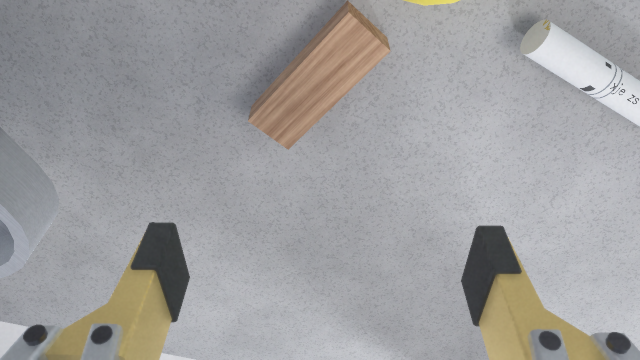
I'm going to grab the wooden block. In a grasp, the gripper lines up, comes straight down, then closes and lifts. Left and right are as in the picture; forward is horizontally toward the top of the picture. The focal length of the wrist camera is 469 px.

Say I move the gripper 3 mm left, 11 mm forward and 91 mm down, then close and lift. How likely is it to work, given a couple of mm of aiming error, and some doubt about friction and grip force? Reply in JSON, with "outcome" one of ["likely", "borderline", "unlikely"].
{"outcome": "borderline"}
